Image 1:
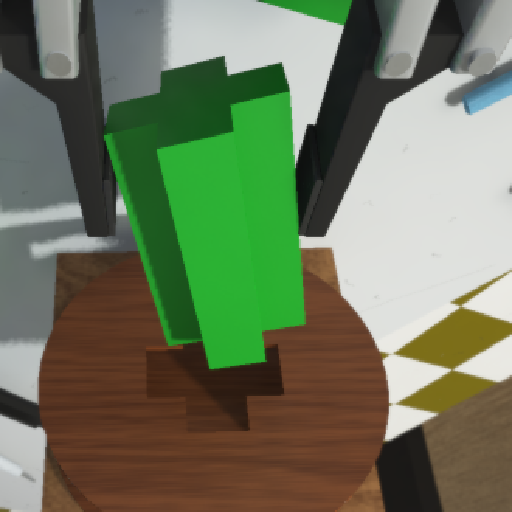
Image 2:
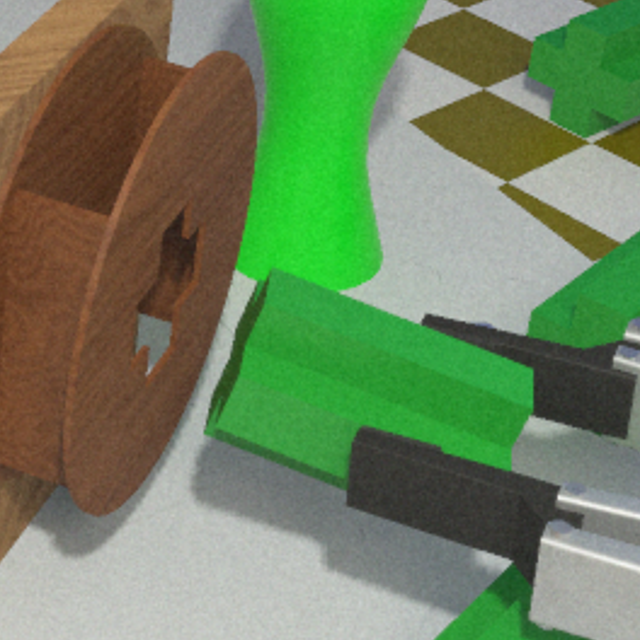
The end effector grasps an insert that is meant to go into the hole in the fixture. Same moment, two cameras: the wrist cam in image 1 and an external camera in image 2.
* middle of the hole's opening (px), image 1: [213, 370]
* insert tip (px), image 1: [233, 318]
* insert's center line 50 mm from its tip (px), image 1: [205, 166]
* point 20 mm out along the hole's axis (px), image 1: [219, 337]
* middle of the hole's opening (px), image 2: [169, 292]
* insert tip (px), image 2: [237, 350]
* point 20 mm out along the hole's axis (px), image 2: [246, 317]
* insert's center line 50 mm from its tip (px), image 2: [432, 428]
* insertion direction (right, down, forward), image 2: [-0.89, -0.24, 0.37]
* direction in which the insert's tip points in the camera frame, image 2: [-0.93, -0.36, 0.06]
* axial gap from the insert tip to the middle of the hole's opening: 20.4 mm
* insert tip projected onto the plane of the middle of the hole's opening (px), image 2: [159, 325]
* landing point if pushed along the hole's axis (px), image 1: [226, 353]

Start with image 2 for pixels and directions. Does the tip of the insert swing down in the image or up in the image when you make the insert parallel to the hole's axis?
down

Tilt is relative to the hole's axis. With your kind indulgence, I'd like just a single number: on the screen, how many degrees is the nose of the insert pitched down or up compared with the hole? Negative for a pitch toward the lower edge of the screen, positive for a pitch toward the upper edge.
+3.8°

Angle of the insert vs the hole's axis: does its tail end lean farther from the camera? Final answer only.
yes

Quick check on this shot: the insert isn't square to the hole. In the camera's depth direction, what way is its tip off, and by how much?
Toward the camera, 19.3°

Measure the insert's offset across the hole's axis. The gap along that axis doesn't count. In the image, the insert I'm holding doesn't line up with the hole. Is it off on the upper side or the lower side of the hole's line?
lower

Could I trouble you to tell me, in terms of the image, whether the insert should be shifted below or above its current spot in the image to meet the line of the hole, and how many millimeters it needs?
Above, 8.3 mm

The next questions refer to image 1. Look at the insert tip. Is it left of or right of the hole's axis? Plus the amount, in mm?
right, 3.3 mm

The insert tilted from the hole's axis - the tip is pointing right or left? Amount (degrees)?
right, 16.2 degrees
